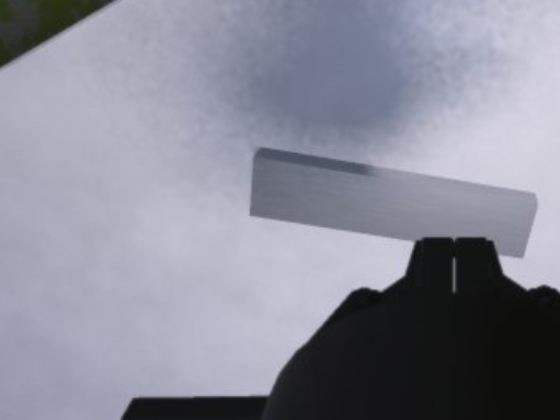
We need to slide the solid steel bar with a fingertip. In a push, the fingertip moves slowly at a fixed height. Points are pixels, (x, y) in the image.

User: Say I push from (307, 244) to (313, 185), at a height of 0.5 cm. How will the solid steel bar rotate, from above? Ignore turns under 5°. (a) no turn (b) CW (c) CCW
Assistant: b
